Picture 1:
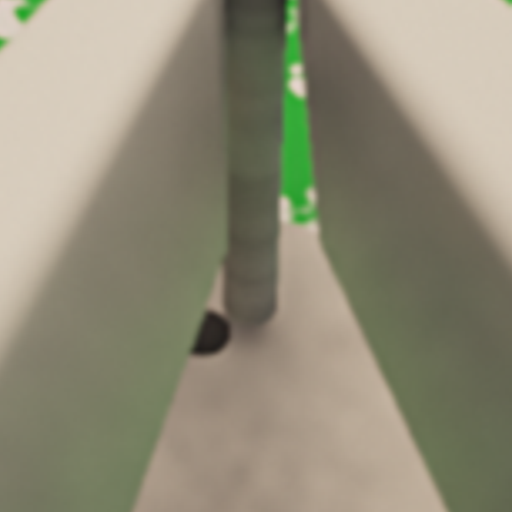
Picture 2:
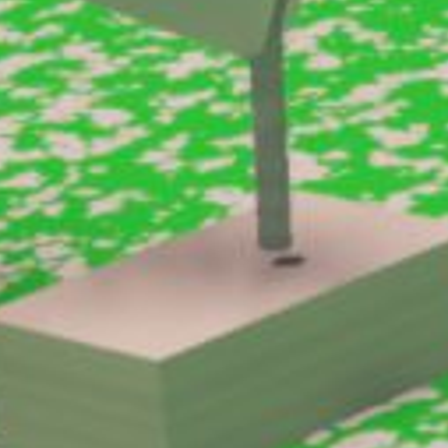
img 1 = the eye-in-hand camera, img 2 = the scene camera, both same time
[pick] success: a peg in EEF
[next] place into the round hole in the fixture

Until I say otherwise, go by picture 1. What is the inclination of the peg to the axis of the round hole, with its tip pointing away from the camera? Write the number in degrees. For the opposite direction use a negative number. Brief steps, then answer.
Tip at x=250, y=306
30 mm back along its center line: x=255, y=29
If it were straight, that would be at x=232, y=52
The difference has a component of 22.3 px further from the camera
At about 10.67 px/mm, that's 22.3 / 10.67 = 2.1 mm
Its upper end leans asin(2.1 / 30) = 4° that way, so its tip points nearer to the camera
Final answer: -4

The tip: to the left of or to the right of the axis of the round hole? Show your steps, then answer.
Tip at x=250, y=306, round hole at x=203, y=332
Gap along the axis ≈ 3.3 mm
Pushed straight in, it lands at x=251, y=329
Its miss has a component of 48.5 px to the right
Scale that way ≈ 12.18 px/mm
Offset = 48.5 / 12.18 = 4.0 mm
Final answer: right
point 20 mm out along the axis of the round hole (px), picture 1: x=186, y=180
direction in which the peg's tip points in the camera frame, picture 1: [0.04, 0.77, 0.63]
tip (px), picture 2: x=275, y=247
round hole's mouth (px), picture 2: x=288, y=261
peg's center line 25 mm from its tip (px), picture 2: x=266, y=65
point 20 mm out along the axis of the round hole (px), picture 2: x=274, y=114
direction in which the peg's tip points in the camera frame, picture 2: [0.00, 0.94, 0.33]
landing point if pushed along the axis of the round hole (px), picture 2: x=277, y=271

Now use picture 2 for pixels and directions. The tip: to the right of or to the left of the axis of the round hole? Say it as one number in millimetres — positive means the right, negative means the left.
-1.5

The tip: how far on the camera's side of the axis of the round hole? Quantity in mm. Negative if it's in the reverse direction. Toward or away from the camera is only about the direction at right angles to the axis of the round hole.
3.7
